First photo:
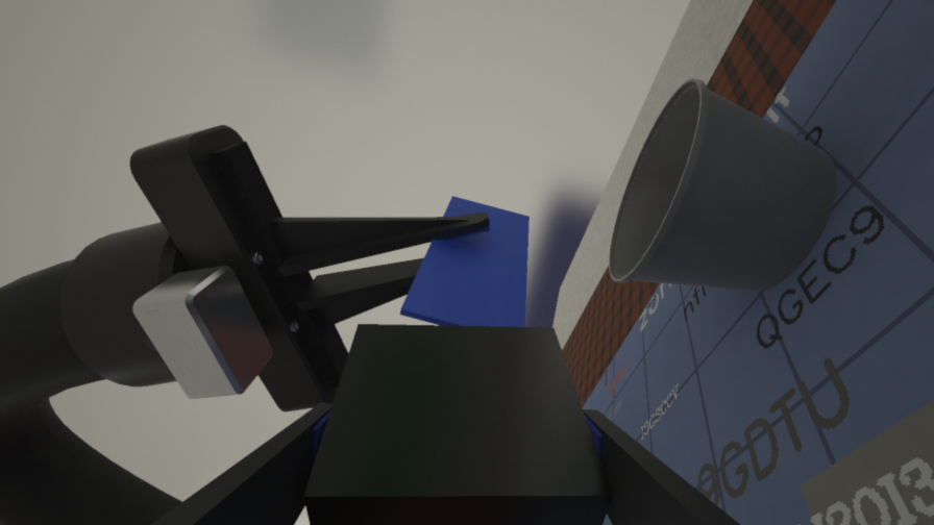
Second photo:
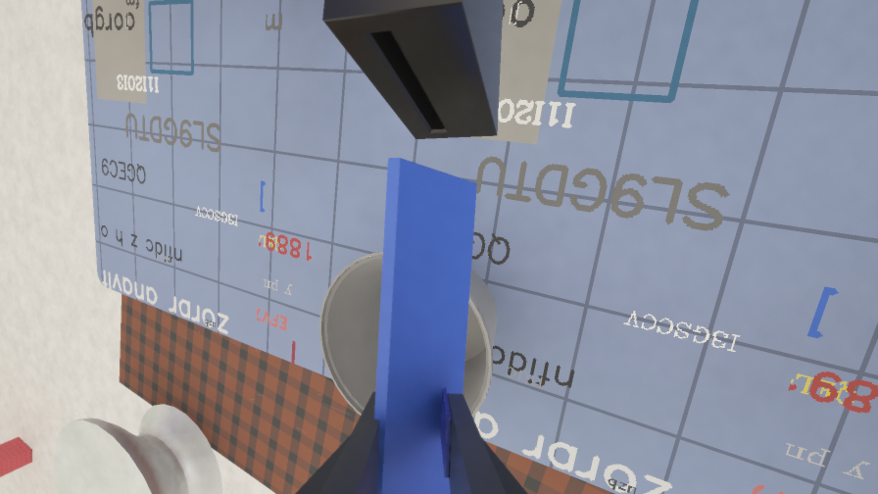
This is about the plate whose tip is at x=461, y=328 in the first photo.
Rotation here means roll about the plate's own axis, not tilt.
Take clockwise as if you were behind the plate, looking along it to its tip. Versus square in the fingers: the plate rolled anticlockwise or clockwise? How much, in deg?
anticlockwise, 27°
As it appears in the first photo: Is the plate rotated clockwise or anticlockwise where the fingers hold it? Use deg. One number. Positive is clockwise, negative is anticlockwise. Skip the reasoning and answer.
27
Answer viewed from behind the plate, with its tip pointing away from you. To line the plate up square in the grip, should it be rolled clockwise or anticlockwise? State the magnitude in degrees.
clockwise, 27°
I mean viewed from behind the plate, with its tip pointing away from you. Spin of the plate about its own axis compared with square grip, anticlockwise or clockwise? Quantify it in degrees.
anticlockwise, 27°
